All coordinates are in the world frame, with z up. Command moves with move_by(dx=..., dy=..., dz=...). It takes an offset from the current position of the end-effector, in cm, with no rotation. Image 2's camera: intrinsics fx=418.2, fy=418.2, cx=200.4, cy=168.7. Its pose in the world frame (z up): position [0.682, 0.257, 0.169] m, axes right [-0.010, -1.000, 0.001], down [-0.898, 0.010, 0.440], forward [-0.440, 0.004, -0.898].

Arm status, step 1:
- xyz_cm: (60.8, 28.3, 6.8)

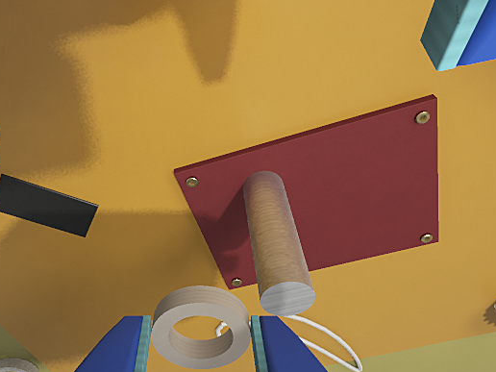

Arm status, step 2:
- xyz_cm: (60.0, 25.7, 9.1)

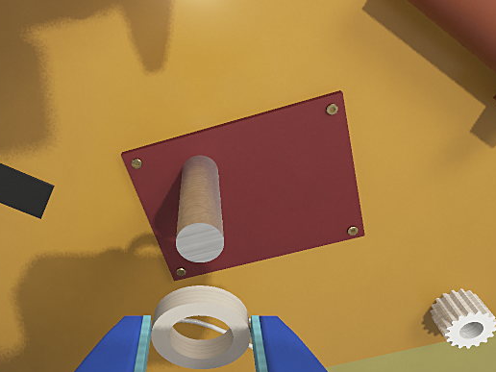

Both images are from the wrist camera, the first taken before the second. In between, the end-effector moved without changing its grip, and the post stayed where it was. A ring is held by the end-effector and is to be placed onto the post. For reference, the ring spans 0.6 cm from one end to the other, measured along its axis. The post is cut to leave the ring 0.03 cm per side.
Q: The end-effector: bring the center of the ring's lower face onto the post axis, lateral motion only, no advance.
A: move_by(dx=0.2, dy=0.0, dz=0.0)
